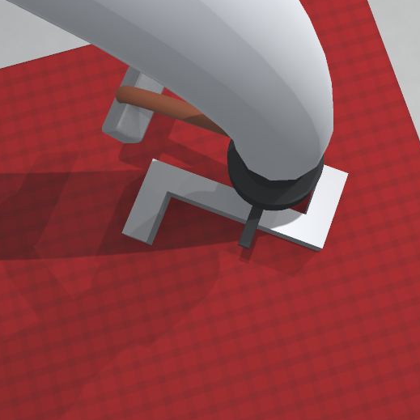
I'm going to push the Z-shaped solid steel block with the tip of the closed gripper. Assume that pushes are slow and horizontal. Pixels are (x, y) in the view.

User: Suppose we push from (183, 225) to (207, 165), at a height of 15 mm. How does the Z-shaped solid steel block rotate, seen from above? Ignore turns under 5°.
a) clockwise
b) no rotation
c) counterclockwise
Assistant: a
